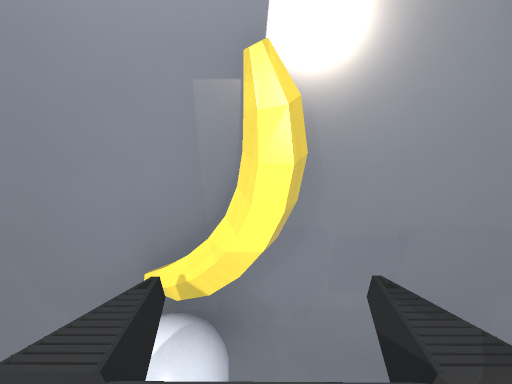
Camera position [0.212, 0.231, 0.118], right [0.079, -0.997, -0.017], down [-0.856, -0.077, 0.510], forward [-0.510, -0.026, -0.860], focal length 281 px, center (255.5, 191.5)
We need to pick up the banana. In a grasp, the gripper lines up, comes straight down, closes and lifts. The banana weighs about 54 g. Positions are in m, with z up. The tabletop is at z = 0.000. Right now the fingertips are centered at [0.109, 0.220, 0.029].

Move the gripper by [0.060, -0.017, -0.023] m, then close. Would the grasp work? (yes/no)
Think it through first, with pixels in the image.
Open fingertips: [205, 150] and [432, 146]
Their height above the table: 0.007 m
Way in: clear.
The fingers overlap it by 0.017 m from their tips.
Width at the pads: 0.029 m
Once gripped, the pads press on it about 10° from head-on.
Weight: about 54 g
Center of mass: [236, 219], 0.038 m horizontally from the middle of where it's gripped
The pads can hold that.
Answer: yes
